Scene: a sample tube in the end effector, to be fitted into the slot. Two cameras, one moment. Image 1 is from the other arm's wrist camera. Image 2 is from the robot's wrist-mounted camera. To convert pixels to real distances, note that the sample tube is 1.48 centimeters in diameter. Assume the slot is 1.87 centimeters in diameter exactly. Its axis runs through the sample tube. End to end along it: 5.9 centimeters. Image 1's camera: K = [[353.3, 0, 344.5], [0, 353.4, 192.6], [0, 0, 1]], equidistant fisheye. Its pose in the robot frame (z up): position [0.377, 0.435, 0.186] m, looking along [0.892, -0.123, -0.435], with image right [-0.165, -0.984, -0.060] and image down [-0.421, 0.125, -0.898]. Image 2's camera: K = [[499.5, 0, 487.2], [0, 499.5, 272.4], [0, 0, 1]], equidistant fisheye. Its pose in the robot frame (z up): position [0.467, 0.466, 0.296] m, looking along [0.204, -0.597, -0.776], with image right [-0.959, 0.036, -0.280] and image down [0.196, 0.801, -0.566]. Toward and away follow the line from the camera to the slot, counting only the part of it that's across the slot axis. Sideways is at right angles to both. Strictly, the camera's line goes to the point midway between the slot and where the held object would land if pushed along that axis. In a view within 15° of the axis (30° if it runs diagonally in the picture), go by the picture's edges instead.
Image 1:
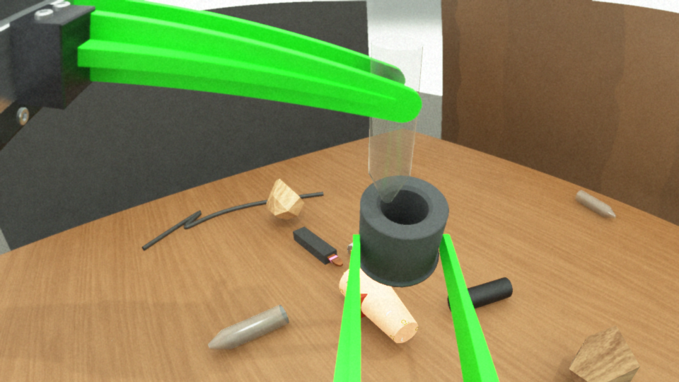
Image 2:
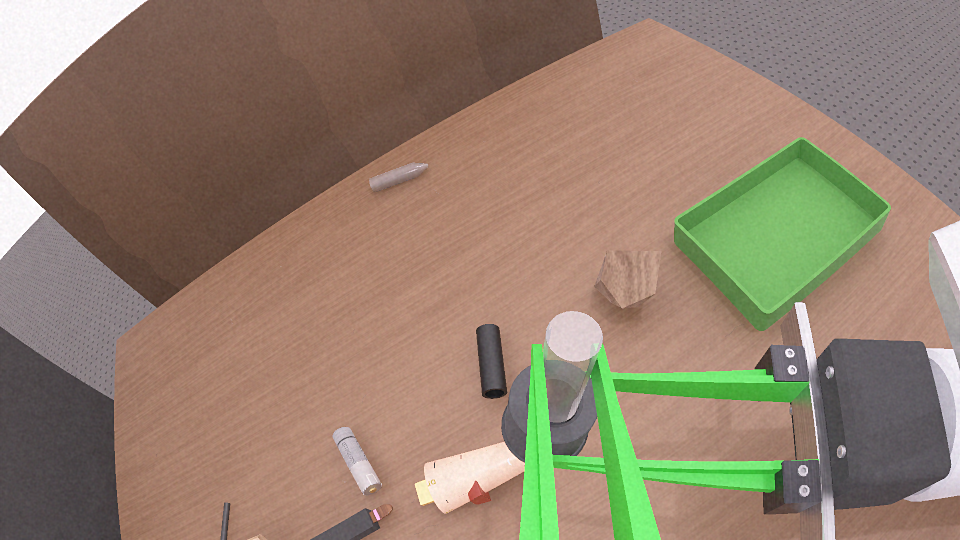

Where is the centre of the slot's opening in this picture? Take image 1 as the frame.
(405, 204)
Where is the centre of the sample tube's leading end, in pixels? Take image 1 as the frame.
(387, 199)
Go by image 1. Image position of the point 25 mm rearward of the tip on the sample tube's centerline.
(391, 142)
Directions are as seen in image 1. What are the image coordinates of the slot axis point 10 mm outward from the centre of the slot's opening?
(408, 184)
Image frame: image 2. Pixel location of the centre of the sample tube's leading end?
(552, 415)
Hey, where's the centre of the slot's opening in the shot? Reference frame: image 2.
(554, 400)
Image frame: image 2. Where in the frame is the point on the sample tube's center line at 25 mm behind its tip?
(560, 388)
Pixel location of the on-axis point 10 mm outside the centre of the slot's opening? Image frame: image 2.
(558, 389)
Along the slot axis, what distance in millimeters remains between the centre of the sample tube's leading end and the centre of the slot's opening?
1.8 mm
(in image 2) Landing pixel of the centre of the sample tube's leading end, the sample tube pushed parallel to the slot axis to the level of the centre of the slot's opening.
(551, 417)
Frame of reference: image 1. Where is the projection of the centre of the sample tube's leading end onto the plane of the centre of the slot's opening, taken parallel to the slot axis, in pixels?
(386, 203)
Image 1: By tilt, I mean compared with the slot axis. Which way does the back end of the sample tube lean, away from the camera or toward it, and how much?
Away from the camera, 2.0 degrees.
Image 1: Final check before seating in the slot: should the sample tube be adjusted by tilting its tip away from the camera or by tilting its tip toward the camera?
It should be adjusted by tilting its tip 2.0° away from the camera.
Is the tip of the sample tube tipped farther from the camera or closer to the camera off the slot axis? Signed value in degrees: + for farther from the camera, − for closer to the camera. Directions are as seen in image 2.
1.2
